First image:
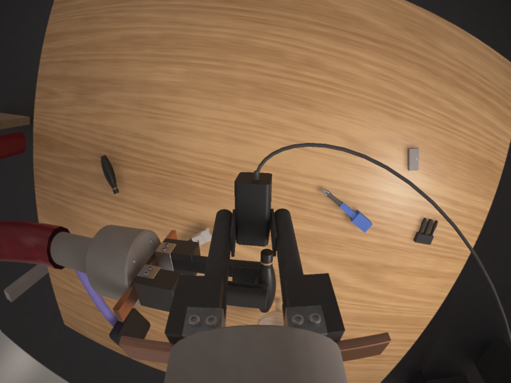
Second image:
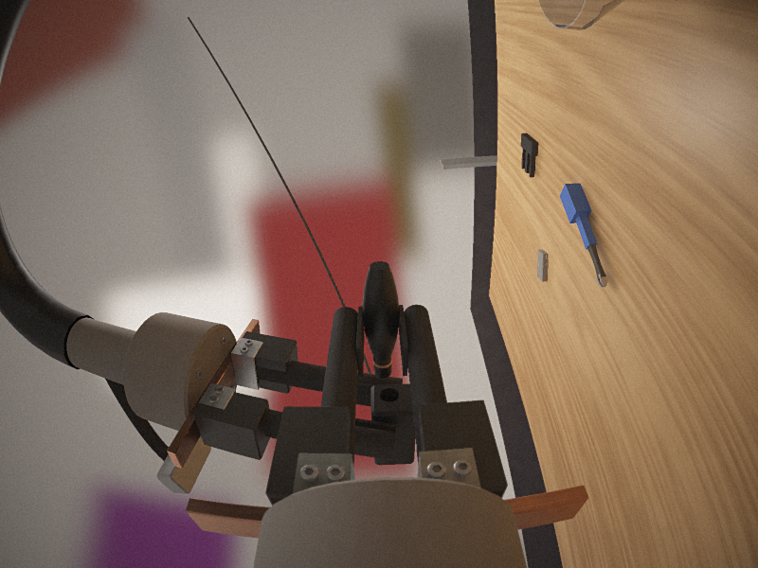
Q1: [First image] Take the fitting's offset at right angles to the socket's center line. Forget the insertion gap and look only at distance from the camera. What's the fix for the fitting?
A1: Move it away from the camera.

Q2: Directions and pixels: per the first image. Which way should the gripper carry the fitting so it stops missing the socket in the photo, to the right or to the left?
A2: It should carry it to the left.
